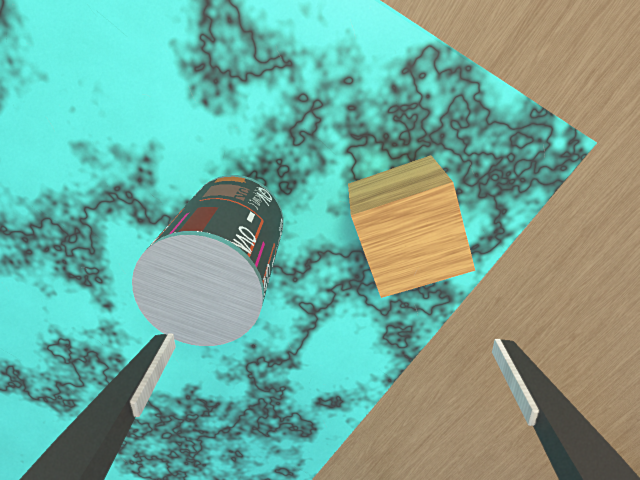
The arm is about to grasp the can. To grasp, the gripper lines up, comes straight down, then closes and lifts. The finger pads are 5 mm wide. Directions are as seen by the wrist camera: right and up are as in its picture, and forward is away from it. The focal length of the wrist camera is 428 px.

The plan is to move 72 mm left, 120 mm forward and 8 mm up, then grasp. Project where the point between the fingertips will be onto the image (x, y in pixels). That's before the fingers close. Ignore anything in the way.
[205, 280]

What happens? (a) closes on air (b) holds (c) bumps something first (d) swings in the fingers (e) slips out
b

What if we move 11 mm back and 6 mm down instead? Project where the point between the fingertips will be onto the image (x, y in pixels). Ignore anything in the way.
[333, 372]

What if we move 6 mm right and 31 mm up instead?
[350, 246]

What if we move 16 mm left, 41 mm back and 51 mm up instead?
[265, 158]

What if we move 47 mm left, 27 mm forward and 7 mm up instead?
[207, 306]

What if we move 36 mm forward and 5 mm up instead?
[329, 307]

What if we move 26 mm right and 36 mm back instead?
[449, 379]

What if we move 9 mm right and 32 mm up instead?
[360, 242]

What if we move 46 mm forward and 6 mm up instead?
[329, 301]
